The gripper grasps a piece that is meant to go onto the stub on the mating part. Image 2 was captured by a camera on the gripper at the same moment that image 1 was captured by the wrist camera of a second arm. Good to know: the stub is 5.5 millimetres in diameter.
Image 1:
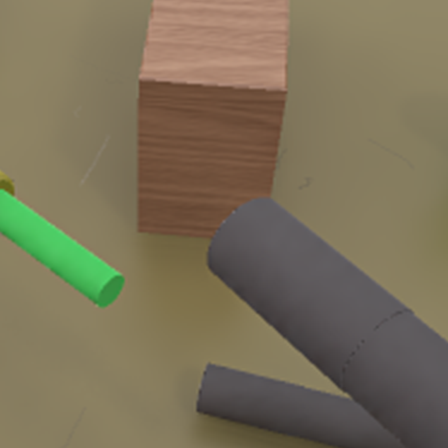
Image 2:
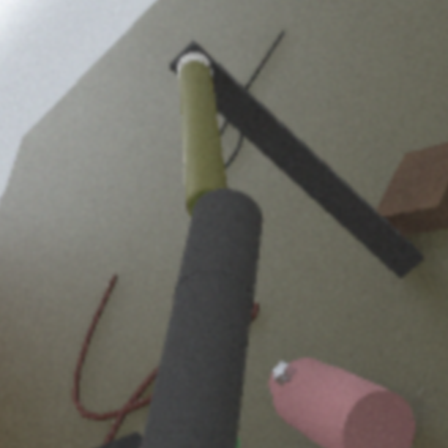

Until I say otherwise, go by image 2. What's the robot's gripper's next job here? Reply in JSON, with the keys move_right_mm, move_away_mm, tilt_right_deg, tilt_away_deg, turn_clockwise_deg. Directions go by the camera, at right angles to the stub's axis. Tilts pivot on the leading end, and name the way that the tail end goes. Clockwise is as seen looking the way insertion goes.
{"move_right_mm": -3.5, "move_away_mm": 16.1, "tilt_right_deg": 9, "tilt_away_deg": -5, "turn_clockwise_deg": 0}
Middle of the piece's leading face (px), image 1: (241, 235)
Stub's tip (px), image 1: (111, 291)
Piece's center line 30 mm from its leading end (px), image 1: (414, 383)
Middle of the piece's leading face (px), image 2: (227, 217)
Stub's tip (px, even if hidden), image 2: (214, 264)
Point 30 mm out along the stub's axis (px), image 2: (223, 354)
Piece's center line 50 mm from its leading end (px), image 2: (193, 421)
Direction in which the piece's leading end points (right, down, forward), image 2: [0.15, -0.50, 0.85]
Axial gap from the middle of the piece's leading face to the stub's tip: 12 mm
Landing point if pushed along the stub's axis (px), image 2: (223, 188)
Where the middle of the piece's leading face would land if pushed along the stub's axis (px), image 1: (173, 191)
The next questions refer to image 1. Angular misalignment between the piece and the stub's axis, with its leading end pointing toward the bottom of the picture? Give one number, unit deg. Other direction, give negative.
-7
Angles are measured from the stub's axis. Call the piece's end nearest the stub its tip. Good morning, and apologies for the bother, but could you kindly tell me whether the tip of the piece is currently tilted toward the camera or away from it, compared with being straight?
Away
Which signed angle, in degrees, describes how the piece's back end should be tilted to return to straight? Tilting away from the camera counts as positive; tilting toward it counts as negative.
+8°
